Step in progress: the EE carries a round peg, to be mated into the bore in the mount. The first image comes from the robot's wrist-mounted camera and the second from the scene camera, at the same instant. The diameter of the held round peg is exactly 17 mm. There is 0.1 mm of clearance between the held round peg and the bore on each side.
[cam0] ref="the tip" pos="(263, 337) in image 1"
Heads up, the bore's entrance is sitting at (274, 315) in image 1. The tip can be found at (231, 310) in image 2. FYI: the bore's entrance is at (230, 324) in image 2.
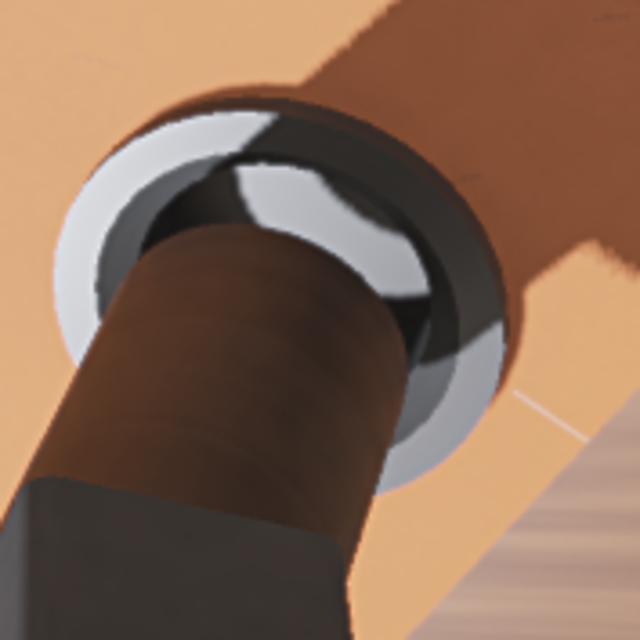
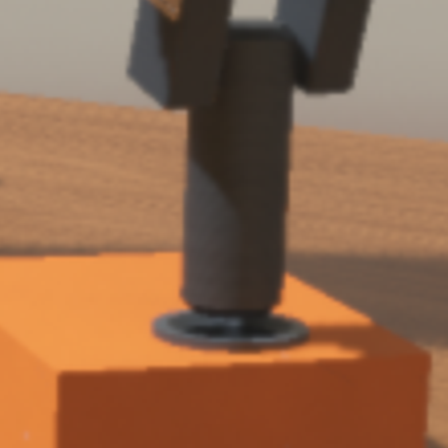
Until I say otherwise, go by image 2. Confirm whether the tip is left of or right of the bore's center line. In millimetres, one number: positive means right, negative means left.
0.0
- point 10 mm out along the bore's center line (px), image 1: (233, 414)
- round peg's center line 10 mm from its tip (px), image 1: (222, 438)
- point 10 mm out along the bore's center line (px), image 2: (233, 265)
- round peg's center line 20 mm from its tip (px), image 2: (236, 190)
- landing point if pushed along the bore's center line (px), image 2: (230, 324)
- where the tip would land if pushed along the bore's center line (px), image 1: (272, 314)
